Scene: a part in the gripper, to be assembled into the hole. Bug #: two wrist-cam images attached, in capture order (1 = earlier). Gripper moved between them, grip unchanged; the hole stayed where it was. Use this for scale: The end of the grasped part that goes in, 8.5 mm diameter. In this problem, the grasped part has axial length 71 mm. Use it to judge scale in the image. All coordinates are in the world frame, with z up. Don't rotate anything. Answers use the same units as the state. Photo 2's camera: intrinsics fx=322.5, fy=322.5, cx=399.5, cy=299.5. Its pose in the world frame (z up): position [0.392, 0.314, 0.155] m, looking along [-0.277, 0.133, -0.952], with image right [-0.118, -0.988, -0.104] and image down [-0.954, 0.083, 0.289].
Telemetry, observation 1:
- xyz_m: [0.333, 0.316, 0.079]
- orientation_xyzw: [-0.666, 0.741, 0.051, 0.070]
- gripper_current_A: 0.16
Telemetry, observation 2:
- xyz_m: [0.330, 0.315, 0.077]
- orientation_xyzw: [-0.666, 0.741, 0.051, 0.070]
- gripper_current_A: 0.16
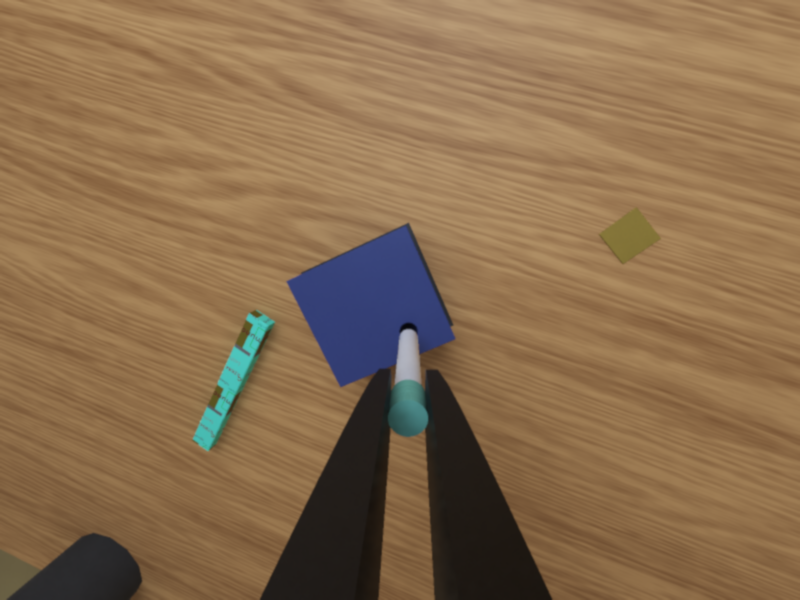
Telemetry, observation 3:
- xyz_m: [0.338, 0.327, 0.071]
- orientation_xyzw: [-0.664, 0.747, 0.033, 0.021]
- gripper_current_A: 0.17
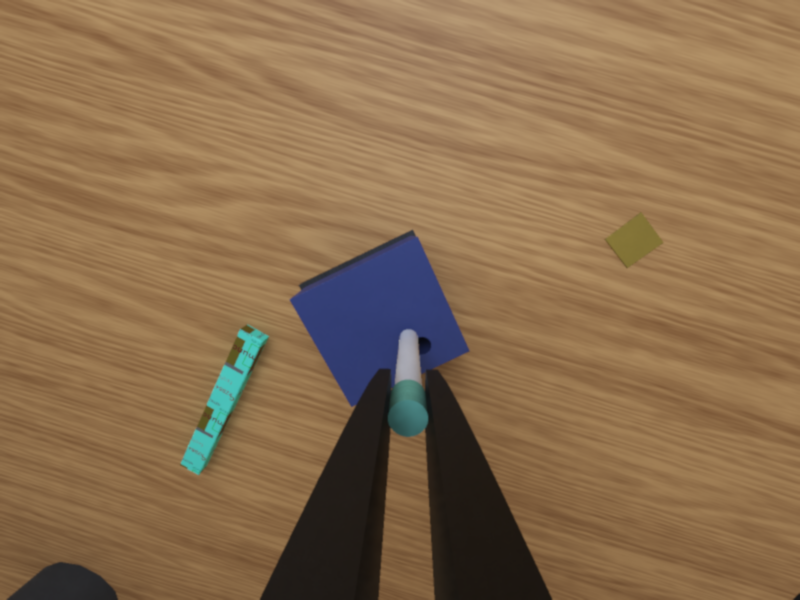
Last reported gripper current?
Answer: 0.17 A
